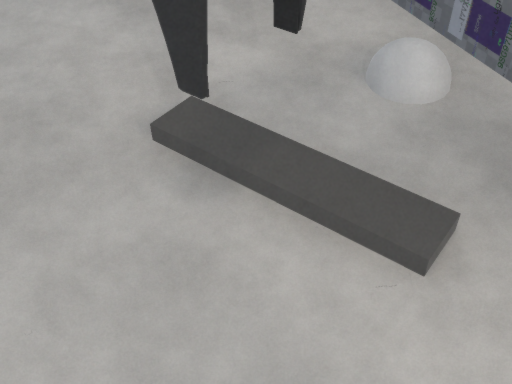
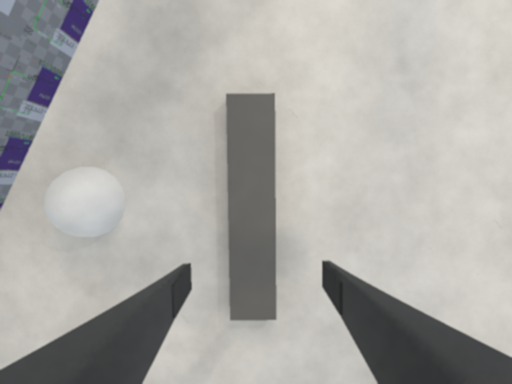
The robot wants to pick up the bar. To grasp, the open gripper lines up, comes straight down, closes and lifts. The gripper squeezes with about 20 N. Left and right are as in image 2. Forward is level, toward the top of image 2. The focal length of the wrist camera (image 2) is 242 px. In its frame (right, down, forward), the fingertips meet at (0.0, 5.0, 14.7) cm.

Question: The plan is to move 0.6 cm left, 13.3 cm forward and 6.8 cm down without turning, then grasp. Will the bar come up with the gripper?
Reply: Yes.

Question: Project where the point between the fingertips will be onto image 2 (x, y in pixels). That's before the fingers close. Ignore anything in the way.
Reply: (248, 90)

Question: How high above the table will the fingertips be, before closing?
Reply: 0.8 cm
